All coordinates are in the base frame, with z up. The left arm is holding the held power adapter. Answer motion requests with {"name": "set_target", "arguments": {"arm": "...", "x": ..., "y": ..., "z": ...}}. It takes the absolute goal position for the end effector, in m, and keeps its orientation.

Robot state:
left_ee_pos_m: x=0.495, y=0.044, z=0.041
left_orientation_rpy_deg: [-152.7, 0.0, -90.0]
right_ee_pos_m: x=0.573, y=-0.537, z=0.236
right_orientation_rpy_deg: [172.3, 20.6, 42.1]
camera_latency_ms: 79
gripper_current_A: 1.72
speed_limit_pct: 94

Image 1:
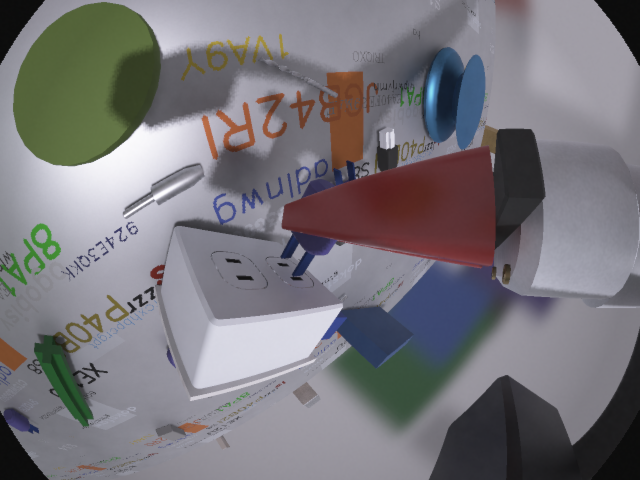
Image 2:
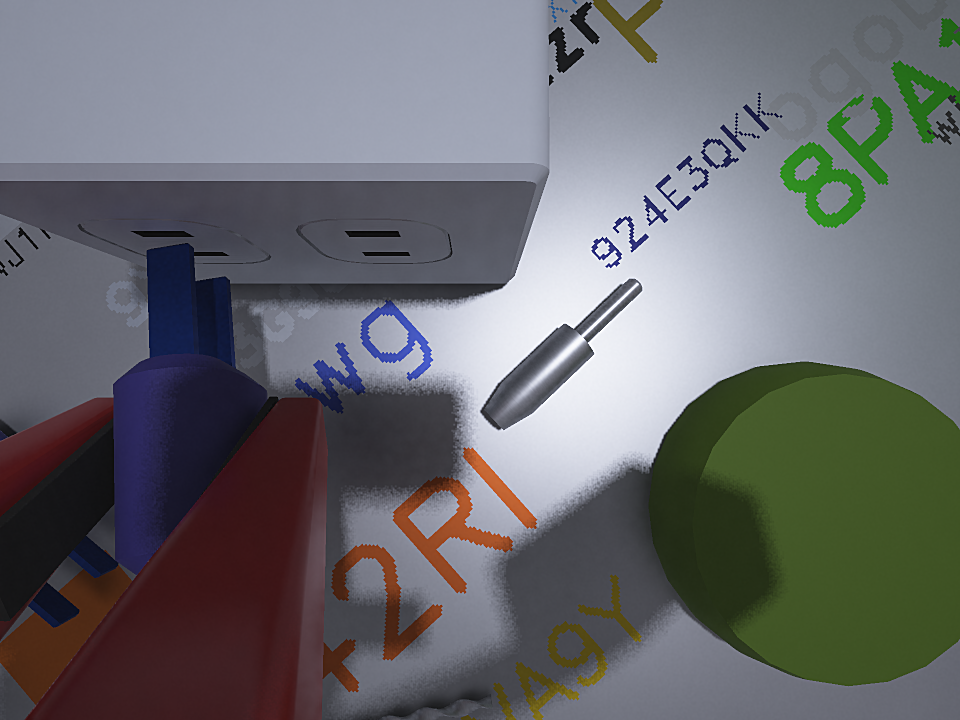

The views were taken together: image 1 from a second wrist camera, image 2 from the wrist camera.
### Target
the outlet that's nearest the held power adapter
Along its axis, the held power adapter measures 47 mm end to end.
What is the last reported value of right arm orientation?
[172.3, 20.6, 42.1]
